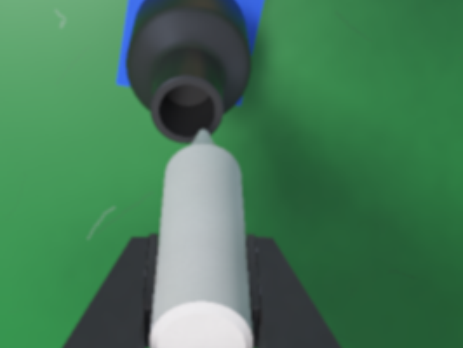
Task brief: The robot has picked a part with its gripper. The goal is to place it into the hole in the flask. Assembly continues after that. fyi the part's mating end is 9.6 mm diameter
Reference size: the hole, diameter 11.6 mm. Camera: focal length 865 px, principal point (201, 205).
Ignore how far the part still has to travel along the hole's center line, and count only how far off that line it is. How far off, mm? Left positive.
-3.4 mm
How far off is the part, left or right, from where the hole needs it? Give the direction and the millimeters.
3.4 mm right
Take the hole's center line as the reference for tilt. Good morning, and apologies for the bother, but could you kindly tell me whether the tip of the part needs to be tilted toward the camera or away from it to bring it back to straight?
Away
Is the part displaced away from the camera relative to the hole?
Yes
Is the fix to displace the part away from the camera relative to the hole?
No
